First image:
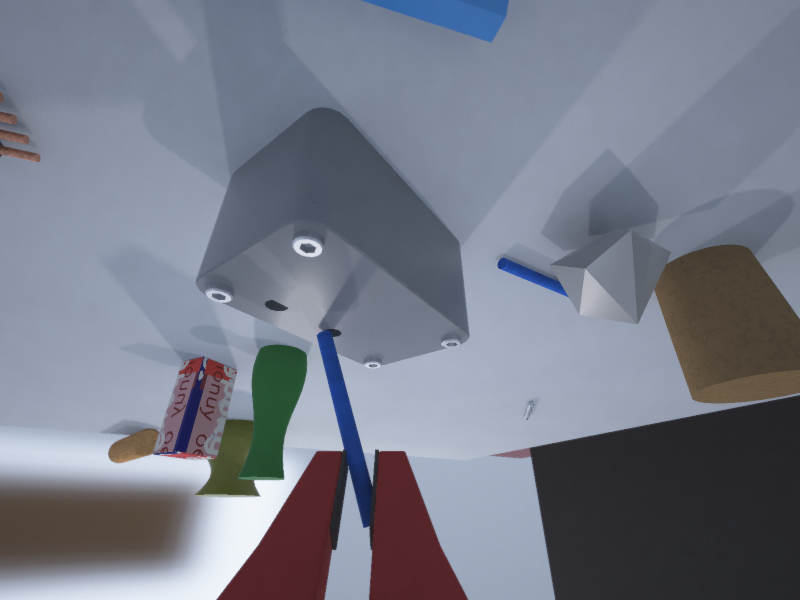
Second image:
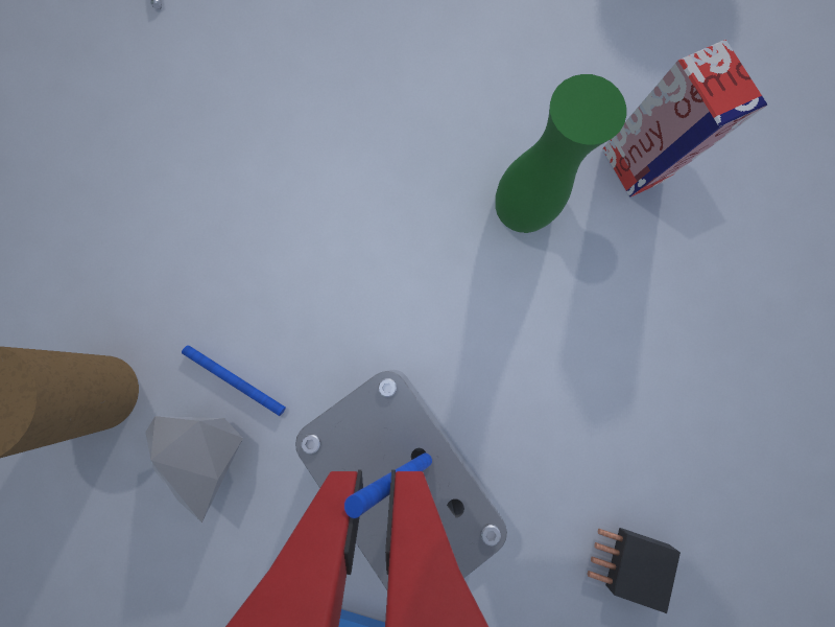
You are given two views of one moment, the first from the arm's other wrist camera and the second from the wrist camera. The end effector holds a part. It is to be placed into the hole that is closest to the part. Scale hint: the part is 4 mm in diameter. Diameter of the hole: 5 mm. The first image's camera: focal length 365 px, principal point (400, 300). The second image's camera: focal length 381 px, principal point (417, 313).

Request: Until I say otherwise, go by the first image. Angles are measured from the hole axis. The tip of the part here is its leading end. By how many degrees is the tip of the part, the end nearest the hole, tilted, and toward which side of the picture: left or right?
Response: 19° to the left
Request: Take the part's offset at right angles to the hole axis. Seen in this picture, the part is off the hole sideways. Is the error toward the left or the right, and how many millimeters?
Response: Toward the left, 2 mm
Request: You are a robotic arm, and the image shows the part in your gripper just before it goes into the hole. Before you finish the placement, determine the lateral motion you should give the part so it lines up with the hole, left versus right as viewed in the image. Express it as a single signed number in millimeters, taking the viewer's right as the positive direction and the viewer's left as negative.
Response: +2 mm
